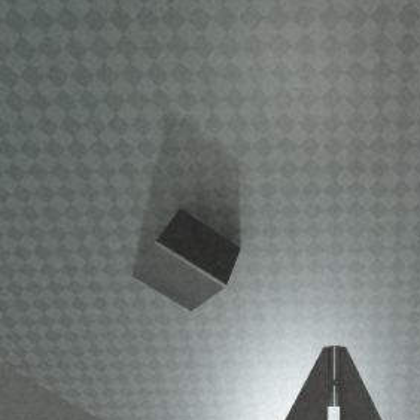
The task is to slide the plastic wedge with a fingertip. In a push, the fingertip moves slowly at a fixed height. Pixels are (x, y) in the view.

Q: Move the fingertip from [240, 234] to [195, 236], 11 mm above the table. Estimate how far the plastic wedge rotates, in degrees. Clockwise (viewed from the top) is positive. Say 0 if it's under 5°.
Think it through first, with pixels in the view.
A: In the view, it goes mostly left.
The center of mass is at [186, 263].
The push's line passes above the center of mass.
Pushing left, above the center of mass, turns it counterclockwise.
Answer: -20
